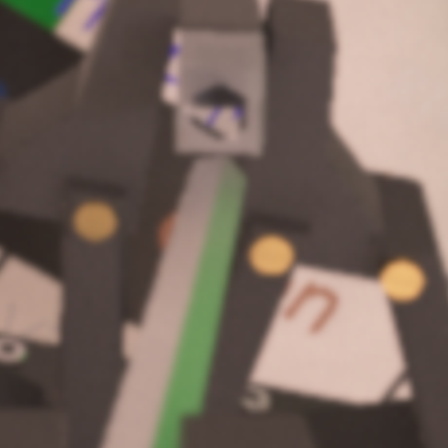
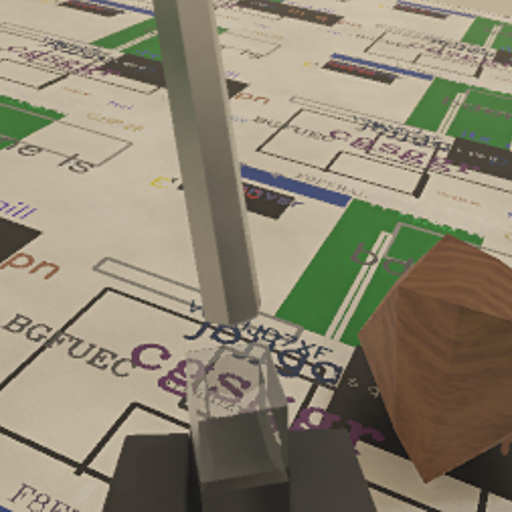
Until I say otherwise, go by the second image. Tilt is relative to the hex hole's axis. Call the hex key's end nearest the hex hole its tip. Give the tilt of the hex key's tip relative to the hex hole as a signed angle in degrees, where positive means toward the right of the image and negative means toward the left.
+7°

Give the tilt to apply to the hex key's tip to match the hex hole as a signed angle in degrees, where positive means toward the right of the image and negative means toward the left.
-7°

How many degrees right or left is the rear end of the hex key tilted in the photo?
7° left.

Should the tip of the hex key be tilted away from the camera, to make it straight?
Yes

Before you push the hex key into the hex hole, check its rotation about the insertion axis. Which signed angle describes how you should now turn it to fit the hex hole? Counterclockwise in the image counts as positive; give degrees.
+17°

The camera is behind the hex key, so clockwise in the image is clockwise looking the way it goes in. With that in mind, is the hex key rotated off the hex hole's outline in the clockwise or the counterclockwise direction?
It's rotated off in the clockwise direction.

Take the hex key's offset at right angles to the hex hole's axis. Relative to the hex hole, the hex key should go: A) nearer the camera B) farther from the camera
B
